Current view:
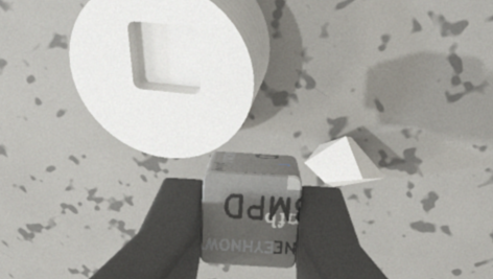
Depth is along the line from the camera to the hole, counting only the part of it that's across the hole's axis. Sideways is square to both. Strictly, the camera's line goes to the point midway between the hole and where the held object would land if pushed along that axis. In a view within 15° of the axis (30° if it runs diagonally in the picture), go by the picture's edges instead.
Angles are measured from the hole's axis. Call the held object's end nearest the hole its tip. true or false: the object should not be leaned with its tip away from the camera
true

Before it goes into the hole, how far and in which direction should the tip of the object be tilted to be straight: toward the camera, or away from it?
22° toward the camera

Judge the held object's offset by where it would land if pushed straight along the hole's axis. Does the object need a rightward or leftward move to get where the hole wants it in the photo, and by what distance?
Leftward, 36 mm

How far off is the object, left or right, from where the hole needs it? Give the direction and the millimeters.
36 mm right

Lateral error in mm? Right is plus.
36 mm
